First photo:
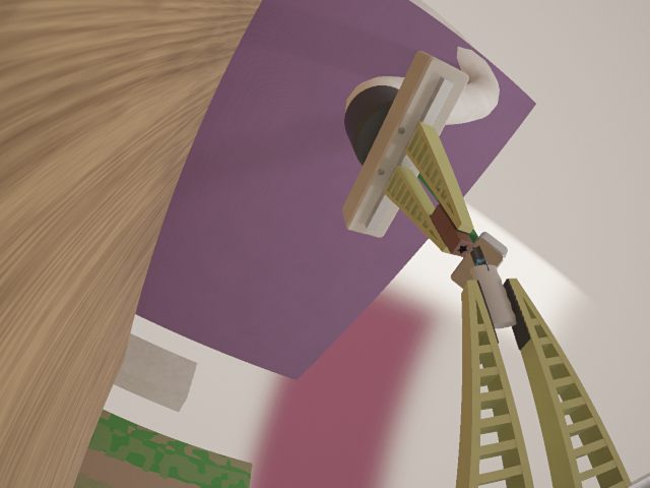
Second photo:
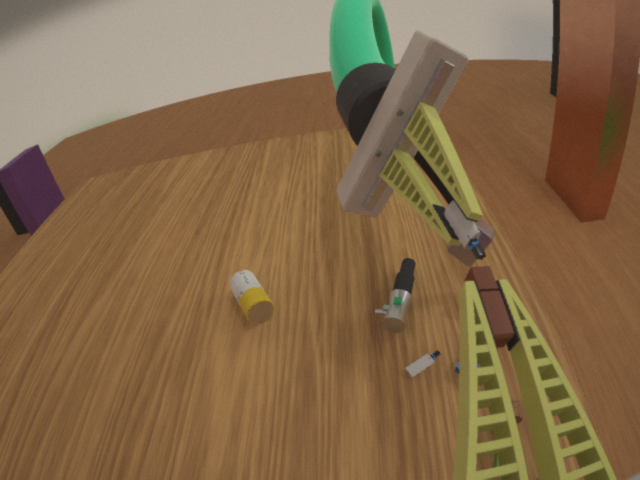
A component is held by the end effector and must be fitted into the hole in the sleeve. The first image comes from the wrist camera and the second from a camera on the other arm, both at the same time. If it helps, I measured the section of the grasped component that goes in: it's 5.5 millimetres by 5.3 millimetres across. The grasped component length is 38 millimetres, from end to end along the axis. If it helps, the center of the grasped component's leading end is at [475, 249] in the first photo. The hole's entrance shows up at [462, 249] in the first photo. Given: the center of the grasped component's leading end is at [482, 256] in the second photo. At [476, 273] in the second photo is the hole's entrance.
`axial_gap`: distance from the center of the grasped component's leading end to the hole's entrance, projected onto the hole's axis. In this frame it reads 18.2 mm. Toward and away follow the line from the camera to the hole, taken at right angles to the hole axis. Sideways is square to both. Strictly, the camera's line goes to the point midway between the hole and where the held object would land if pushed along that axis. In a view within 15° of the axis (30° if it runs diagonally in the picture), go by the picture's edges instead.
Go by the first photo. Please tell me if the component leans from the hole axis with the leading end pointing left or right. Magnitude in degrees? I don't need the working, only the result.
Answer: right, 8°

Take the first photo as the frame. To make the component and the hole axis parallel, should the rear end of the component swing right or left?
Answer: right

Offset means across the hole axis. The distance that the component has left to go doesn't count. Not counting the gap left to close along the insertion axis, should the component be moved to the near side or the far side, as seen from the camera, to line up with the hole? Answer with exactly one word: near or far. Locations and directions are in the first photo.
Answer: far

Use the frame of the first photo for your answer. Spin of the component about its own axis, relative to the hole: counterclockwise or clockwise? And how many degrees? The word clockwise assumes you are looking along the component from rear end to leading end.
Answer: Unclear from this view: probably between 1° clockwise and 31° counterclockwise. A closer look or another angle would help.

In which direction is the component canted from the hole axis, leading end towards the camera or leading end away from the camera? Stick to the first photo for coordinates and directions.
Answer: towards

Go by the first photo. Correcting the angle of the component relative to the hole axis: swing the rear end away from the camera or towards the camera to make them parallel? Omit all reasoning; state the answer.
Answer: towards
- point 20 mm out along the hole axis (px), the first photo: [478, 277]
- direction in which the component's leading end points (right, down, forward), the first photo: [-0.01, -0.71, 0.70]
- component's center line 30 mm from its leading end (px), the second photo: [456, 216]
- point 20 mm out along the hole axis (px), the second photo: [464, 238]
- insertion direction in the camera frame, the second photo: [0.00, 0.71, -0.71]
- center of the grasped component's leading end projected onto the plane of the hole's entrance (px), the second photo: [493, 287]
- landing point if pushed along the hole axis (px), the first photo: [460, 224]
